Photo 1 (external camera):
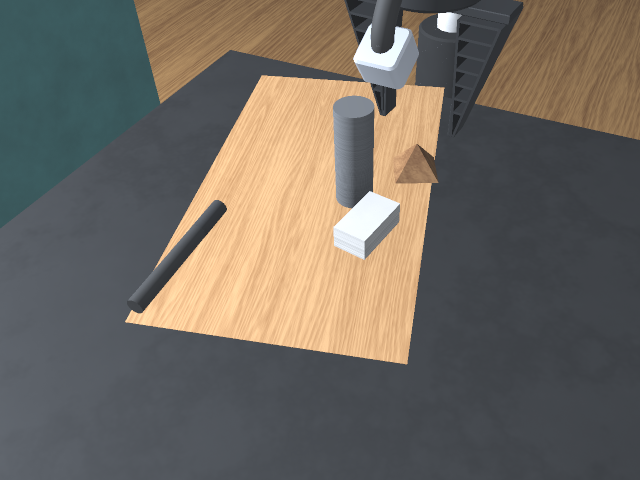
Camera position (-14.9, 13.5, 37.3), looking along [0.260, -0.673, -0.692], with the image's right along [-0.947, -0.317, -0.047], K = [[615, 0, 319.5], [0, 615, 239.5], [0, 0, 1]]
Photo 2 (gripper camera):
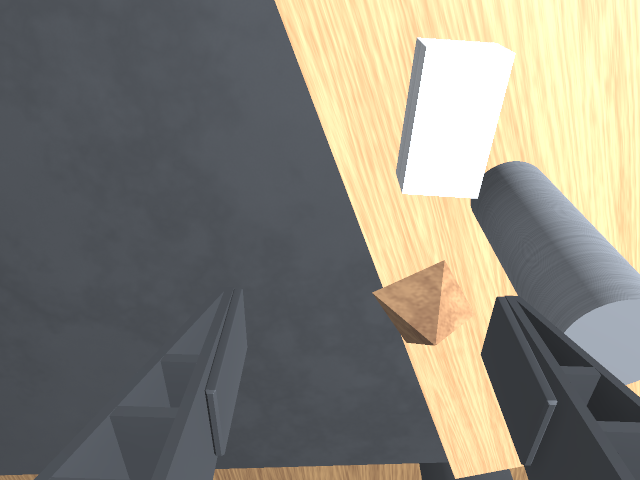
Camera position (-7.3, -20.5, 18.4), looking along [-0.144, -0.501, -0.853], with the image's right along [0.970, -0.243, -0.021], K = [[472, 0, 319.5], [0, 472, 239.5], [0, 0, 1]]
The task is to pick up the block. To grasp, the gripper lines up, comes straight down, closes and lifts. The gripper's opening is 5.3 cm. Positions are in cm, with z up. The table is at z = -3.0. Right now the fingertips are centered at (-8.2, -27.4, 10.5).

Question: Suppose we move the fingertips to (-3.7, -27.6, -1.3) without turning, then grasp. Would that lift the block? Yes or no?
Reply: Yes
